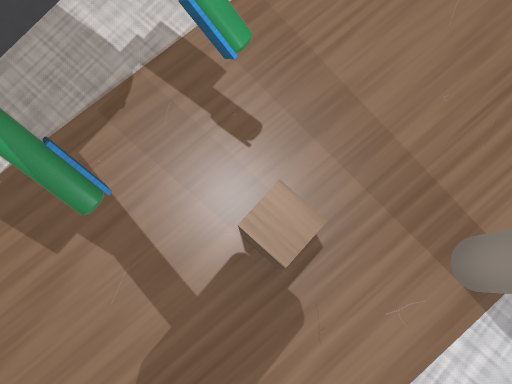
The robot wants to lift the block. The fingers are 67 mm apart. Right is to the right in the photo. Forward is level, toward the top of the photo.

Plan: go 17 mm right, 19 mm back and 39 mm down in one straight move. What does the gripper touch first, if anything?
Nothing
